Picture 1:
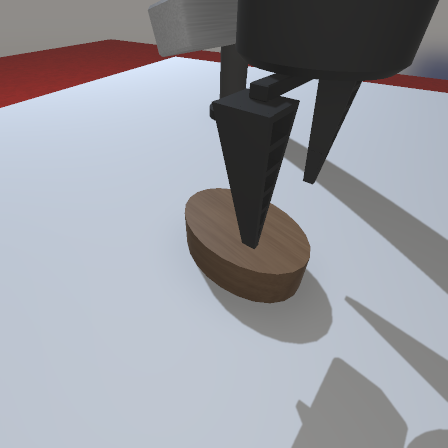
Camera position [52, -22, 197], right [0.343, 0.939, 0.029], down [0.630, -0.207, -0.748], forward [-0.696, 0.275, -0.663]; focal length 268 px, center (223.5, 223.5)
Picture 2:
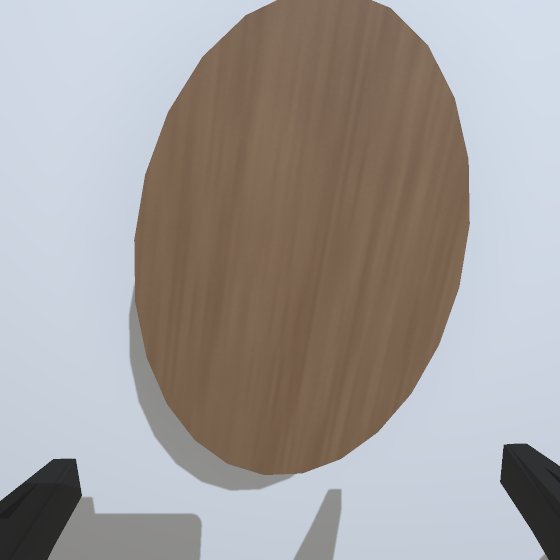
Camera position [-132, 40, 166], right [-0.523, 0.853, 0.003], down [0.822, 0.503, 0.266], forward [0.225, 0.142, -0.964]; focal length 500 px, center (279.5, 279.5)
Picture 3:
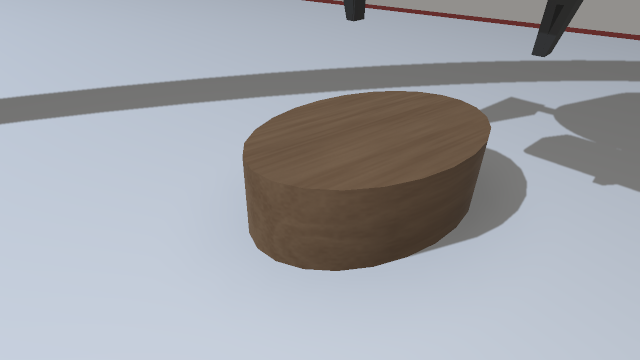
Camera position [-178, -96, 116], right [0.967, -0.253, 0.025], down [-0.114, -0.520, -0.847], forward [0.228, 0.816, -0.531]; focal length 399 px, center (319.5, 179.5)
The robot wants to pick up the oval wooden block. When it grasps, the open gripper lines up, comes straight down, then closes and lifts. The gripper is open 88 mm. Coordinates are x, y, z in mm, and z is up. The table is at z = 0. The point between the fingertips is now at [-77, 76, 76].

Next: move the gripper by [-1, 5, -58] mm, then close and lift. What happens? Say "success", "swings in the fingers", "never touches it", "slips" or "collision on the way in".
success

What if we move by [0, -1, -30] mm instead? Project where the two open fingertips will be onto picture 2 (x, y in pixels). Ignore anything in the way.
[120, 403] and [451, 392]

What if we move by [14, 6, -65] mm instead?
[148, 393] and [406, 384]

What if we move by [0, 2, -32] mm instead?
[130, 403] and [454, 392]

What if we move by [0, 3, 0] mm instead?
[90, 482] and [511, 469]
